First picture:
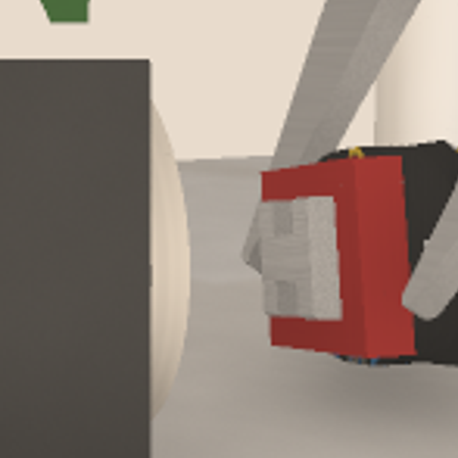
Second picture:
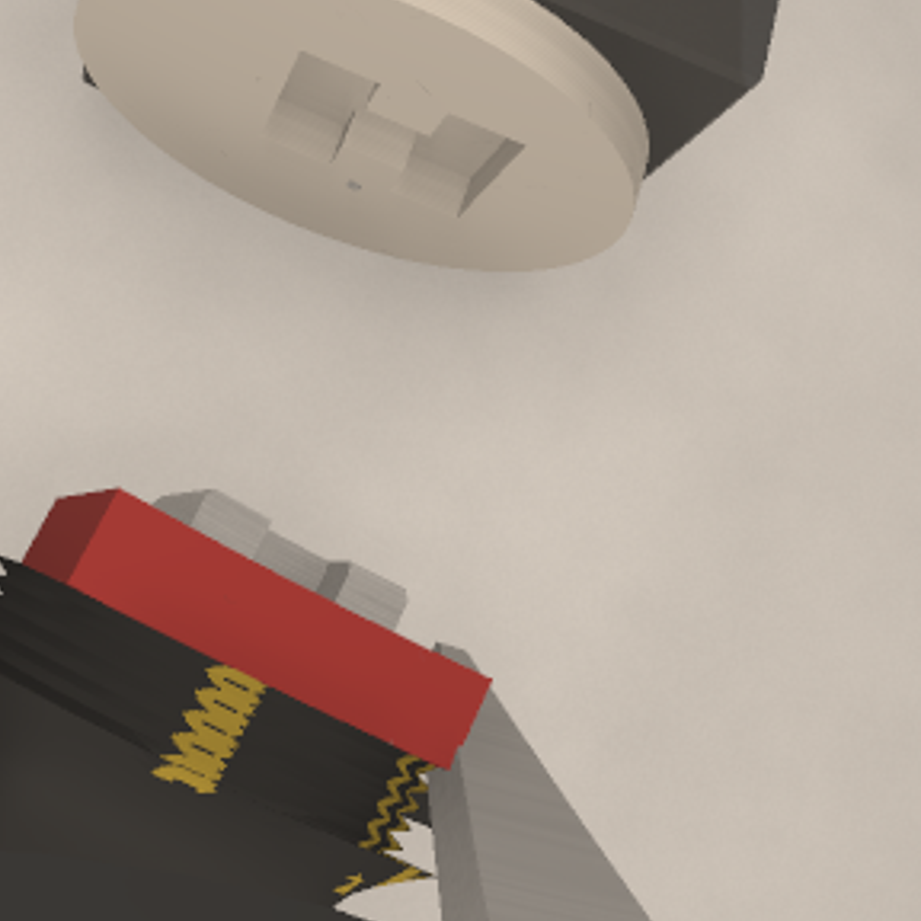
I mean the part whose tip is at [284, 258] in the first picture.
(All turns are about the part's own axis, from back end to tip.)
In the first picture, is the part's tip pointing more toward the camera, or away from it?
toward
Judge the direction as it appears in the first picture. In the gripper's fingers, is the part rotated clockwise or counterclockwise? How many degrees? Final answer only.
counterclockwise, 8.6 degrees
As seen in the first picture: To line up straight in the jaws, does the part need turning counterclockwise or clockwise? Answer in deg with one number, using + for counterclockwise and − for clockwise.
-8.6
